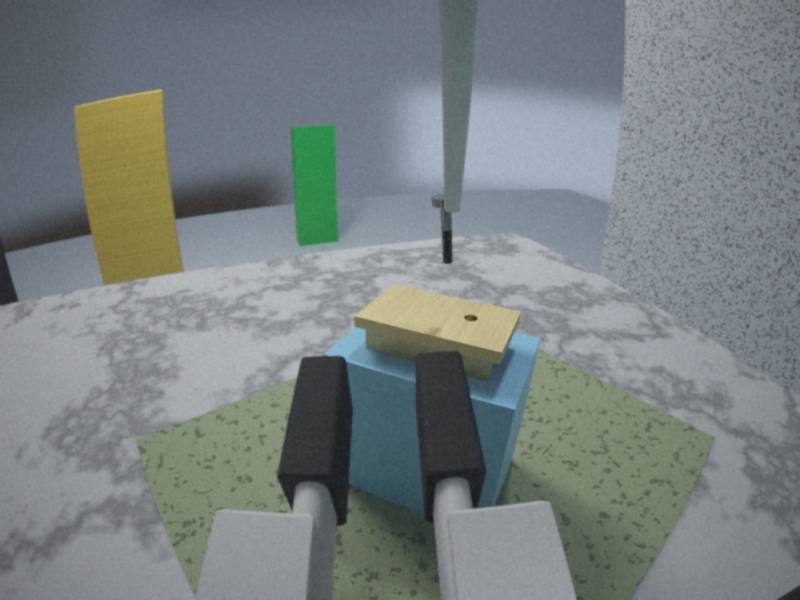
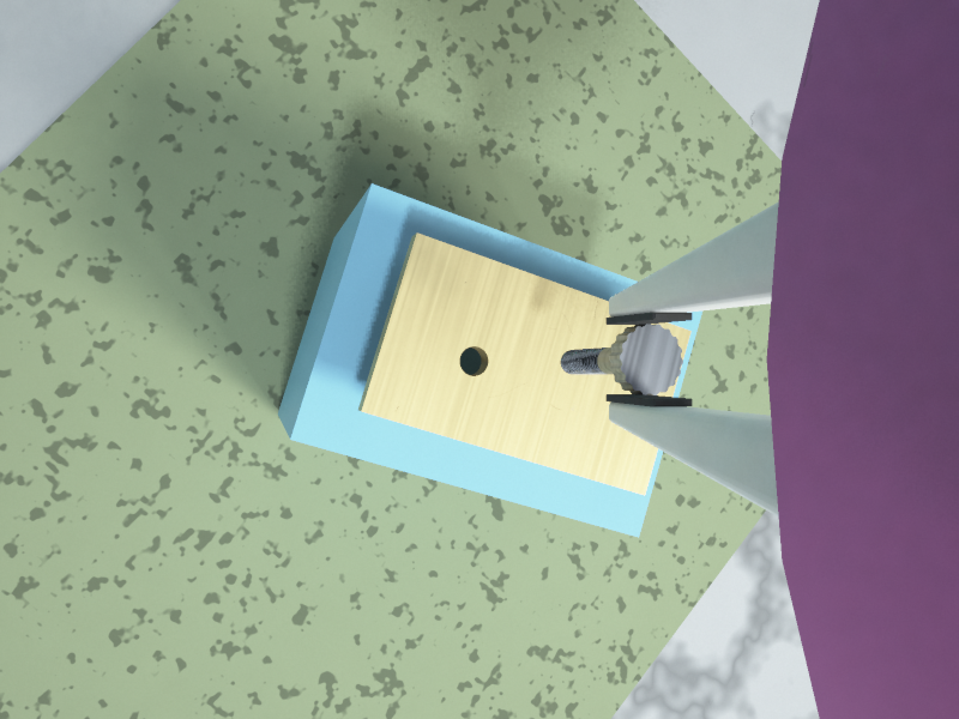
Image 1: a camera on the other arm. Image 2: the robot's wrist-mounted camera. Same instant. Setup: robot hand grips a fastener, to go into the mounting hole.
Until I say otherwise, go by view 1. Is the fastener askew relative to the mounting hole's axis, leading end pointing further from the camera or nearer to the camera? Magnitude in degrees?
further, 1 deg
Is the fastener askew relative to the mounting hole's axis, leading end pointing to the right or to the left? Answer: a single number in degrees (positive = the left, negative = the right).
-4
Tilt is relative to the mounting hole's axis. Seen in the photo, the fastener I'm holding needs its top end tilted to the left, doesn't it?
No
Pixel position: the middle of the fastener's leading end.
(447, 262)
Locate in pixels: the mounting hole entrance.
(470, 317)
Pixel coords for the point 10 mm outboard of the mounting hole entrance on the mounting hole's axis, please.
(473, 294)
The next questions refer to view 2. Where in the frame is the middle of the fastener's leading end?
(571, 362)
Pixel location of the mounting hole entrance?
(474, 361)
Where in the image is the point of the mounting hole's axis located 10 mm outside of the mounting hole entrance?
(489, 361)
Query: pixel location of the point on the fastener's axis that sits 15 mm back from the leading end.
(617, 360)
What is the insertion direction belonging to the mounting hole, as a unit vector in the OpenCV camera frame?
[-0.26, 0.00, 0.96]
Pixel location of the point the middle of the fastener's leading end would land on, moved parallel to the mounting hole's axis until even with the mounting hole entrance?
(527, 361)
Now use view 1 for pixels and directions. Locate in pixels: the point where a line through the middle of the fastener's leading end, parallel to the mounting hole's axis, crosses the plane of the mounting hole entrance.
(444, 315)
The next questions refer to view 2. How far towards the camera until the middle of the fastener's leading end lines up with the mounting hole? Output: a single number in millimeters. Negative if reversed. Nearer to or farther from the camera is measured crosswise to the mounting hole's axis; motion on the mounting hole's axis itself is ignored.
10
